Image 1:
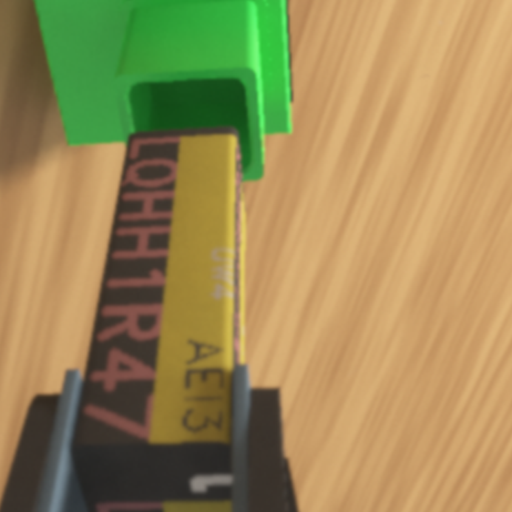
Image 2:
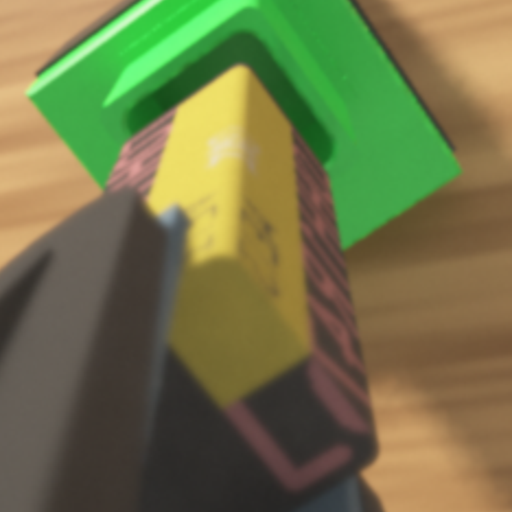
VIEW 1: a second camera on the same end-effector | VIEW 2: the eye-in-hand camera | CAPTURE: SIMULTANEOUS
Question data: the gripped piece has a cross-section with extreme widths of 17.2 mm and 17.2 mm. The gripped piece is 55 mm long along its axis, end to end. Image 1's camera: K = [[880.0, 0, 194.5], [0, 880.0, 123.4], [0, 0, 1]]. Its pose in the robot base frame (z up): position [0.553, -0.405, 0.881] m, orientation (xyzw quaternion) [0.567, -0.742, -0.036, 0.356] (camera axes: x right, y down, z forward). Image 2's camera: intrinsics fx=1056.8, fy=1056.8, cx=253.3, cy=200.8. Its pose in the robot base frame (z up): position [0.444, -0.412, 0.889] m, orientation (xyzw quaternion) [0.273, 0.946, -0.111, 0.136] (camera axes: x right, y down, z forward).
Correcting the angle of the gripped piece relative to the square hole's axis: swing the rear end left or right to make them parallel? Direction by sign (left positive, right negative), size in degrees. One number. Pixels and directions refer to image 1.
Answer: 0

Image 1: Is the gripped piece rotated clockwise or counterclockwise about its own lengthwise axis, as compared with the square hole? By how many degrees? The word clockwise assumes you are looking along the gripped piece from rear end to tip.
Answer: 0°
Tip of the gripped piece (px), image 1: (187,172)
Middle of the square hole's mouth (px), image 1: (191,130)
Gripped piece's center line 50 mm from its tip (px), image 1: (163,448)
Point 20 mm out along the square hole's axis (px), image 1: (184,206)
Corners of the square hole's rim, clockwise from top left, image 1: (125,85), (244,77), (252,172), (142,178)
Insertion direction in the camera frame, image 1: [0.05, -0.58, 0.82]
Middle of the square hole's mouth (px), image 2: (230,136)
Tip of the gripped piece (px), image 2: (226,164)
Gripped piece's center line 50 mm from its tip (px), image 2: (200,383)
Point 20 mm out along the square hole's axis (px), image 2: (223,187)
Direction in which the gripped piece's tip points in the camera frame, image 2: [0.01, -0.32, 0.95]
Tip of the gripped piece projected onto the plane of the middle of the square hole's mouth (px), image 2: (230,136)
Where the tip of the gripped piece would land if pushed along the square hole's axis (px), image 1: (191,130)
